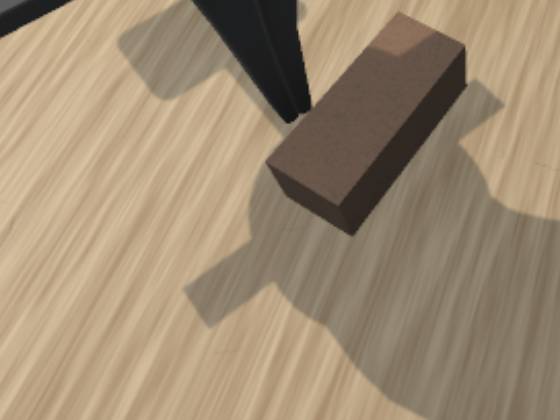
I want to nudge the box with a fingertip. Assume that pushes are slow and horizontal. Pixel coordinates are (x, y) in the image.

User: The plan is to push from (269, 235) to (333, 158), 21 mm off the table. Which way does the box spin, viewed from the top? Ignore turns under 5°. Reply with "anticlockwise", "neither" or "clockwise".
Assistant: neither
